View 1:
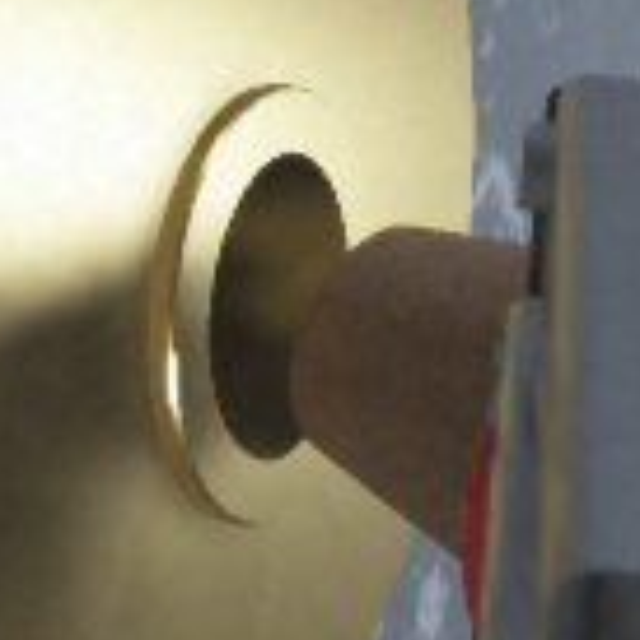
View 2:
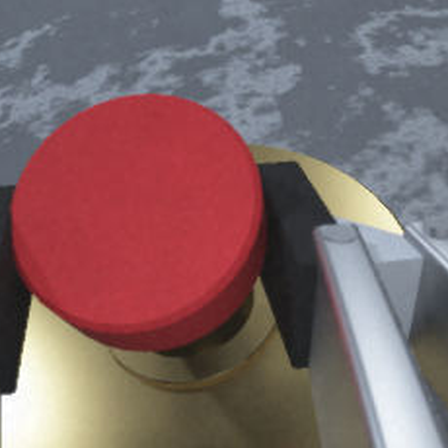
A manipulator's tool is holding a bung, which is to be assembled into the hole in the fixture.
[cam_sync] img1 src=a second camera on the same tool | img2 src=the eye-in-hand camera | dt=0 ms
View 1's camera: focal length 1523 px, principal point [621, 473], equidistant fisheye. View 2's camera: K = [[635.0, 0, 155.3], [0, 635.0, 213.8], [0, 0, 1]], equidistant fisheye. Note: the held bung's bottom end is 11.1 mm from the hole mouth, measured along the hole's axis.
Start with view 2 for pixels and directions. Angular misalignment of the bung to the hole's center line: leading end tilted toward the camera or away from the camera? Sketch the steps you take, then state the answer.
Leading end at [179, 284]
30 mm back along its center line: [144, 228]
If it were straight, that would be at [136, 177]
The difference has a component of 41.2 px toward the camera
At about 3.82 px/mm, that's 41.2 / 3.82 = 10.8 mm
Its rear end leans asin(10.8 / 30) = 21° that way, so its leading end points away from the camera
Answer: away

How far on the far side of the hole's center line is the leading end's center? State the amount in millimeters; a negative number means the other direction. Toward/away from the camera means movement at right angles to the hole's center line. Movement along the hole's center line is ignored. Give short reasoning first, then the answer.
View 2: leading end at [179, 284], hole at [189, 302]
View 1: leading end at [379, 343], hole at [285, 307]
Let g be the gap along the axis, d the offset away from view 2's camera, and s the offset to the right in view 2
s ≈ -0.6 mm
In view 2 it looks 4.3 mm out along the axis: 0.64 g + 0.77 d = 4.3
In view 1 it looks 8.7 mm out along the axis: 0.9 g + 0.29 d + 0.34 s = 8.7
Solving: g = 11.1 mm, d = -3.6 mm
Answer: -3.6
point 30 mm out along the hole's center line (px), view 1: [594, 337]
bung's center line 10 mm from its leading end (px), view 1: [464, 380]
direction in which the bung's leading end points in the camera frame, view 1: [-0.81, -0.36, 0.46]
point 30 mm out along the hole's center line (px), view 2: [152, 207]
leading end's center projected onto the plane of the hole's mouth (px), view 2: [191, 315]
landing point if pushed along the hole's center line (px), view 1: [268, 332]

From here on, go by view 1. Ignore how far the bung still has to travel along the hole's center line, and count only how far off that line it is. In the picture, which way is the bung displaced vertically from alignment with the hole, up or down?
Down

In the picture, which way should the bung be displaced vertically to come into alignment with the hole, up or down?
Up
